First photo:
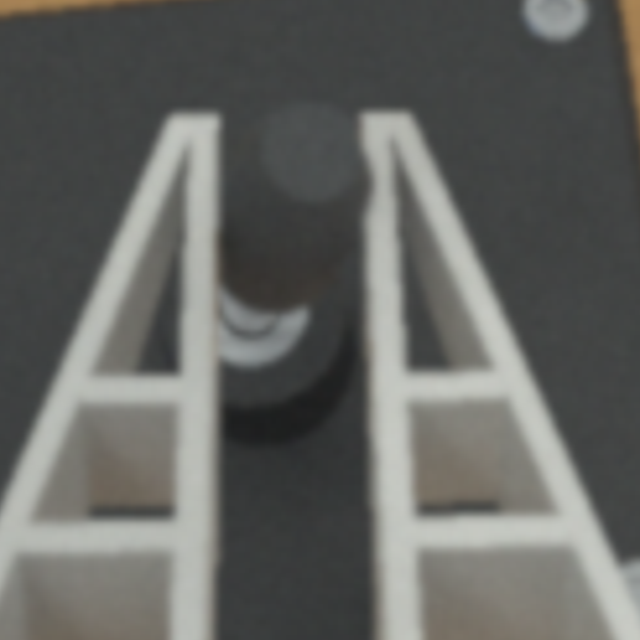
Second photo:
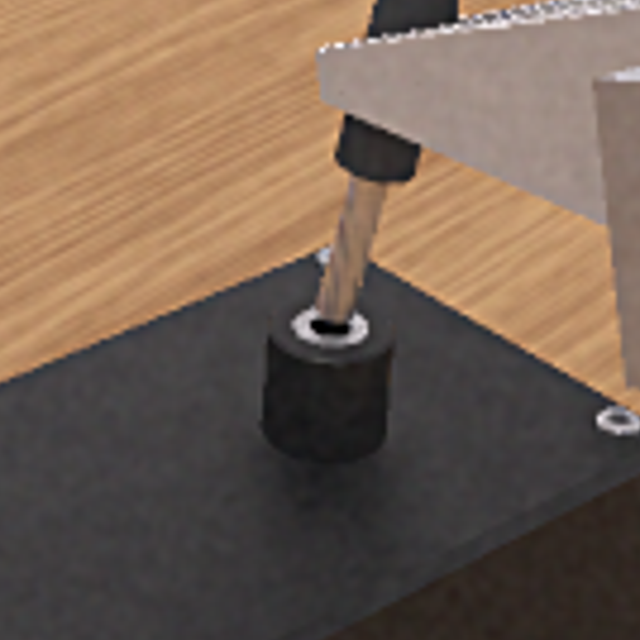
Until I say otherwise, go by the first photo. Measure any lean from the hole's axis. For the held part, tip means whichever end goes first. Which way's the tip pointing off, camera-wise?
Away from the camera.
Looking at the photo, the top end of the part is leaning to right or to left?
right
